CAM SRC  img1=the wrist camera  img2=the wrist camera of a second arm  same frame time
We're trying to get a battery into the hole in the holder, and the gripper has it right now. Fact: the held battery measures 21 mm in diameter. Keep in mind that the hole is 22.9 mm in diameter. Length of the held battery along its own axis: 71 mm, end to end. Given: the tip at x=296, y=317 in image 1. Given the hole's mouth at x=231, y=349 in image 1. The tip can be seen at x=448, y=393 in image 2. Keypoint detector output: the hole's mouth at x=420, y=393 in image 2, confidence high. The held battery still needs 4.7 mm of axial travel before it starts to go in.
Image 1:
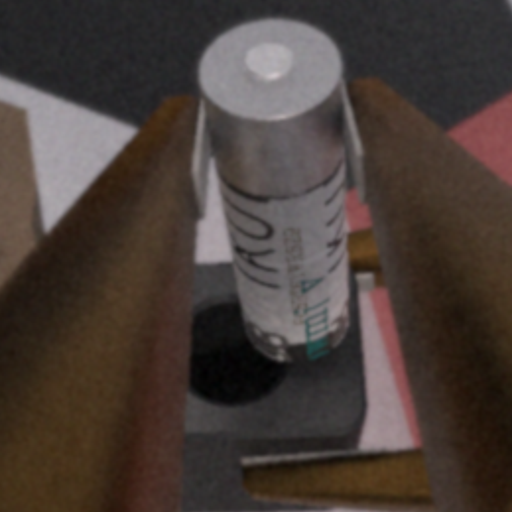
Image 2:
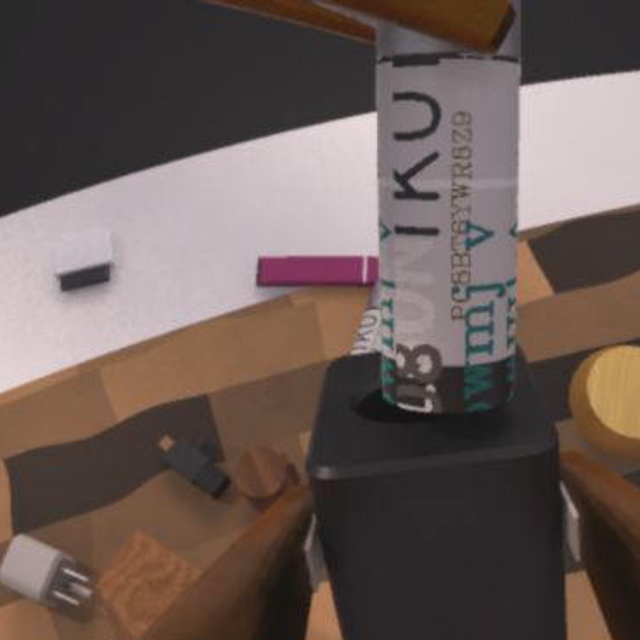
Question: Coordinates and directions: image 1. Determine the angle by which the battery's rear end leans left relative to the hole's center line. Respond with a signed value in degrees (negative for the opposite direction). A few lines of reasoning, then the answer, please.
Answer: Tip at x=296, y=317
50 mm back along its center line: x=279, y=154
If it were straight, that would be at x=301, y=180
The difference has a component of 20.8 px left
At about 6.28 px/mm, that's 20.8 / 6.28 = 3.3 mm
Its rear end leans asin(3.3 / 50) = 4° that way, so its tip points right
=> 4
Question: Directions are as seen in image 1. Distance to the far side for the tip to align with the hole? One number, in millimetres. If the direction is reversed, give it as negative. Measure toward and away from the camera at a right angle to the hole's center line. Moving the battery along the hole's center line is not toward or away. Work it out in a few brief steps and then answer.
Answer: Image 1: tip at x=296, y=317, hole at x=231, y=349
Image 2: tip at x=448, y=393, hole at x=420, y=393
Let g be the gap along the axis, d the offset away from image 1's camera, and s the offset to the right in image 1
s ≈ 13.5 mm
In image 1 it looks 5.0 mm out along the axis: 0.4 g + 0.91 d - 0.08 s = 5.0
In image 2 it looks -0.6 mm out along the axis: 0.93 g - 0.36 s = -0.6
Solving: g = 4.6 mm, d = 4.7 mm
=> -4.7
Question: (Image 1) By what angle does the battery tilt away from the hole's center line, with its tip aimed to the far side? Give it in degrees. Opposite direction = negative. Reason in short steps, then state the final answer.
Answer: Tip at x=296, y=317
50 mm back along its center line: x=279, y=154
If it were straight, that would be at x=301, y=180
The difference has a component of 27.9 px to the far side
At about 5.21 px/mm, that's 27.9 / 5.21 = 5.4 mm
Its rear end leans asin(5.4 / 50) = 6° that way, so its tip points to the near side
=> -6
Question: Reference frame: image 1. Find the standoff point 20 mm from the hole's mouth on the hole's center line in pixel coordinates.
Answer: x=226, y=306
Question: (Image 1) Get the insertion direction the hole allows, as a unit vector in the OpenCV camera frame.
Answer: [-0.03, 0.56, 0.83]
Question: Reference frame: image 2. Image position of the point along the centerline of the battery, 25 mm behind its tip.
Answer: x=448, y=238
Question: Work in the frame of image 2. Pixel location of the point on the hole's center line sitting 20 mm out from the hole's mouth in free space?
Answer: x=406, y=284
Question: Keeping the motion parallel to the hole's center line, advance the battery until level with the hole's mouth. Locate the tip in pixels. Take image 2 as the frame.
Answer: x=451, y=420
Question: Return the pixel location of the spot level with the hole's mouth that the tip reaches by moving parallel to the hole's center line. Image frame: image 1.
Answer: x=296, y=326
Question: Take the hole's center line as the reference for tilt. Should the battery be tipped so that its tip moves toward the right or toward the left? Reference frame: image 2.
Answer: Its tip should move toward the right.
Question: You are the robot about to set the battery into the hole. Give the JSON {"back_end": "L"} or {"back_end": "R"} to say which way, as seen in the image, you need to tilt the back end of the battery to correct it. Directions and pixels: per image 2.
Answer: {"back_end": "L"}
